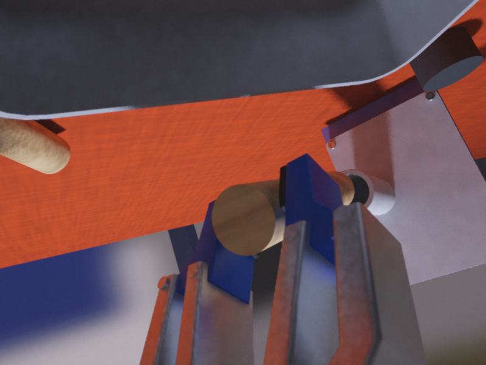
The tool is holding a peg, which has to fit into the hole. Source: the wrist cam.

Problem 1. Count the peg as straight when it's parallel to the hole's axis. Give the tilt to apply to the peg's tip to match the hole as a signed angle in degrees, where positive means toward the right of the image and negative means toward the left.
+2°
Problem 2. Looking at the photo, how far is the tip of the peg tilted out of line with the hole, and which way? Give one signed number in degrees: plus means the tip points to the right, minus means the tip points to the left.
-2°
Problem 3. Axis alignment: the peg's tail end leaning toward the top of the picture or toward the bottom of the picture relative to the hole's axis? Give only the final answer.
down
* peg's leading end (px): (334, 190)
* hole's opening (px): (350, 192)
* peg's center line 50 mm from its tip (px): (304, 200)
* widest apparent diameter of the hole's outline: 36 px
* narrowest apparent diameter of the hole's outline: 36 px
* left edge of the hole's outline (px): (332, 192)
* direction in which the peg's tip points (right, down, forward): [0.47, -0.06, 0.88]
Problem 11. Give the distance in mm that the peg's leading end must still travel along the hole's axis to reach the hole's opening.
Can't tell exactly when looking along the axis: about 12 to 38 mm. A look from the side would help.
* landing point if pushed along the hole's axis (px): (349, 193)
